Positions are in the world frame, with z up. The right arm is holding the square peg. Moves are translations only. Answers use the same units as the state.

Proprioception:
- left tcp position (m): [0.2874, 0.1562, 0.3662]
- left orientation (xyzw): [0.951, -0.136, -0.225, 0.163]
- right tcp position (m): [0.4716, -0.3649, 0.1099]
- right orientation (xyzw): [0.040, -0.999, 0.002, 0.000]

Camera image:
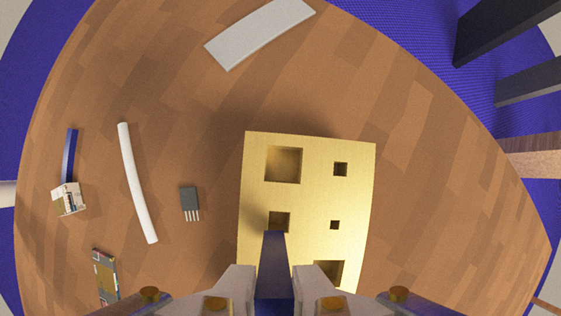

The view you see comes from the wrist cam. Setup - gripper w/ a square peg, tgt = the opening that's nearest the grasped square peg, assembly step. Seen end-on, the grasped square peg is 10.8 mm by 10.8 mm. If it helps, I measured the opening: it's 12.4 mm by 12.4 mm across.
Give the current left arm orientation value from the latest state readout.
[0.951, -0.136, -0.225, 0.163]
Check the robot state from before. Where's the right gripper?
[0.4716, -0.3649, 0.1099]
